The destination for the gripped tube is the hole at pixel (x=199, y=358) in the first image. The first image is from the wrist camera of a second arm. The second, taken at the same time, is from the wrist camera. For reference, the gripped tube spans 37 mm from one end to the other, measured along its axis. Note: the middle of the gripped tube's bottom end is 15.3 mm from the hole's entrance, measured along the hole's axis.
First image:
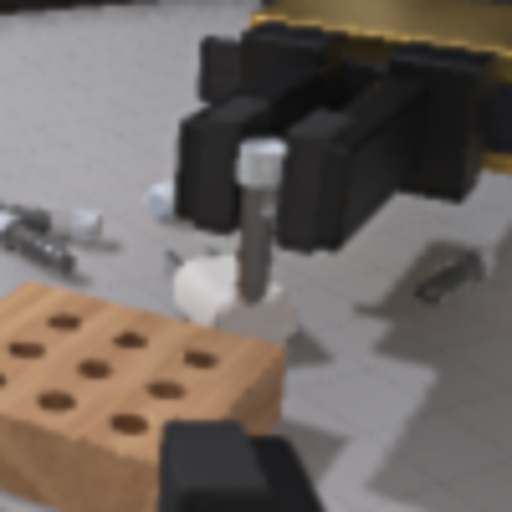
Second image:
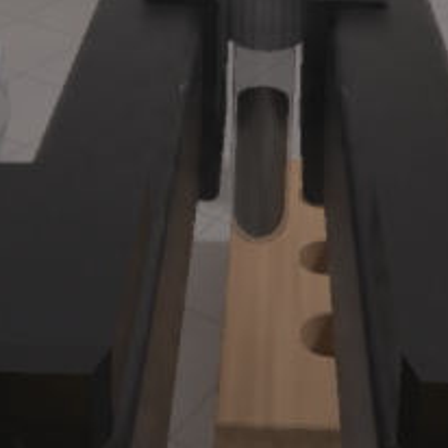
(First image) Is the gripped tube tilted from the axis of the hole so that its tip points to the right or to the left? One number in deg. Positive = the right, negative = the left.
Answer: 1
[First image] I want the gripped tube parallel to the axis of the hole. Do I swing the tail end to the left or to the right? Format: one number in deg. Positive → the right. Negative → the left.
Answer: 1
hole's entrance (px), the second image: (330, 333)
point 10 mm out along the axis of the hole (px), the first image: (203, 318)
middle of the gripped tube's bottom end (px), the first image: (250, 306)
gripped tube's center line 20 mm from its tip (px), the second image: (263, 102)
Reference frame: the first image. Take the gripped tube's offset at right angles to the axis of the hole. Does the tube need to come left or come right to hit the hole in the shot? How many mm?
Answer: Left, 10 mm
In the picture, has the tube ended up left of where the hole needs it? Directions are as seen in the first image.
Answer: No
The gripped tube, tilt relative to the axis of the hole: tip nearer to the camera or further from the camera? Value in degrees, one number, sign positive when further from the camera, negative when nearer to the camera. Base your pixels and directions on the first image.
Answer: 0
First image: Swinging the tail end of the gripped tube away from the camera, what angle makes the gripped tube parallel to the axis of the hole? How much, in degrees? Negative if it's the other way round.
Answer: 0
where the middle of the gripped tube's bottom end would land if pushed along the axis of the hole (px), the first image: (244, 367)
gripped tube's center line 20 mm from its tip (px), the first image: (257, 221)
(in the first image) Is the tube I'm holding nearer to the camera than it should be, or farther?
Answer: It's nearer than it should be.
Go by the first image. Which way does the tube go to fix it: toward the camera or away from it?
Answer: Away from the camera, 2 mm.
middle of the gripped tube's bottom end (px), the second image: (258, 238)
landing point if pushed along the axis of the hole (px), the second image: (255, 338)
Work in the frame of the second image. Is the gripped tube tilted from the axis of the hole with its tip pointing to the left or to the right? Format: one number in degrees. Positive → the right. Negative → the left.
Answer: -1
